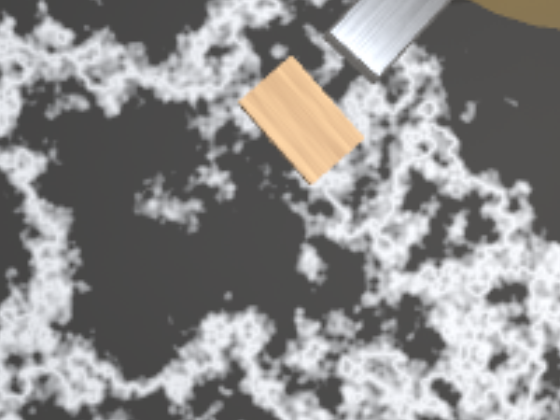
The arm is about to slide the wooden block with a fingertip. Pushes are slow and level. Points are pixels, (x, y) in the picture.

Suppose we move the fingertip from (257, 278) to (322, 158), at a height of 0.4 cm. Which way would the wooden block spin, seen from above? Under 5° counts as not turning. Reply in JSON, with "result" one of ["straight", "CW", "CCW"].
{"result": "CCW"}

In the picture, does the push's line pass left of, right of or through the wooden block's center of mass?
Right of it

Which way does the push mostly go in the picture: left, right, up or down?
up
